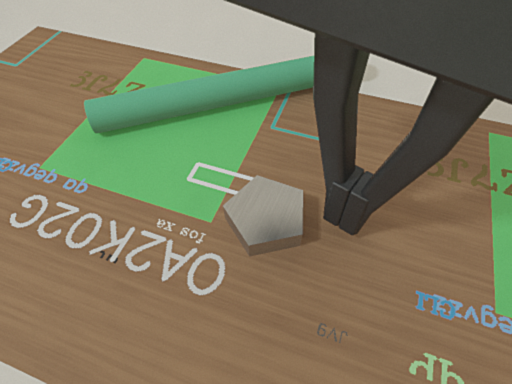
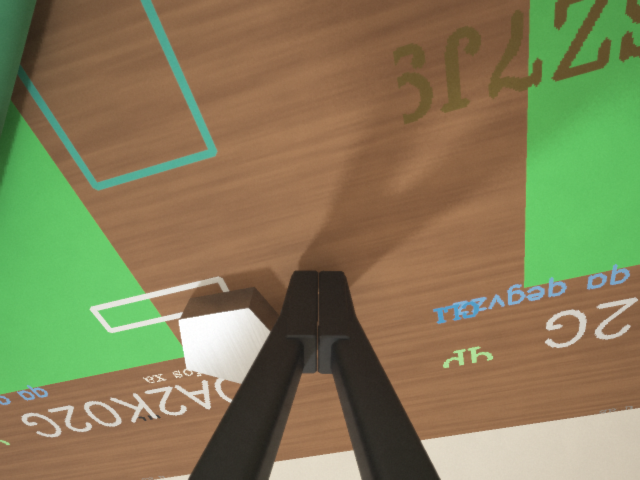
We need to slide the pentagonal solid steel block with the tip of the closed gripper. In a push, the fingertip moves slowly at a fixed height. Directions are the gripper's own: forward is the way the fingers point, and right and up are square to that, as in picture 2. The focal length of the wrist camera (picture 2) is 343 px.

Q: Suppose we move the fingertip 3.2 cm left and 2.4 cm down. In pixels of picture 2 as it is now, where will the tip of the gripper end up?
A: (239, 332)

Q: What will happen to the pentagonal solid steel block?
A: It slides along with almost no turn.

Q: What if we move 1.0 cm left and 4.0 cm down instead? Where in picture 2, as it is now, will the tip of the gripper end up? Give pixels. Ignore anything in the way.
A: (293, 359)

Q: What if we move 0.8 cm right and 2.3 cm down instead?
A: (338, 332)

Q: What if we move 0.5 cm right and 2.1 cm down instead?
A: (329, 328)
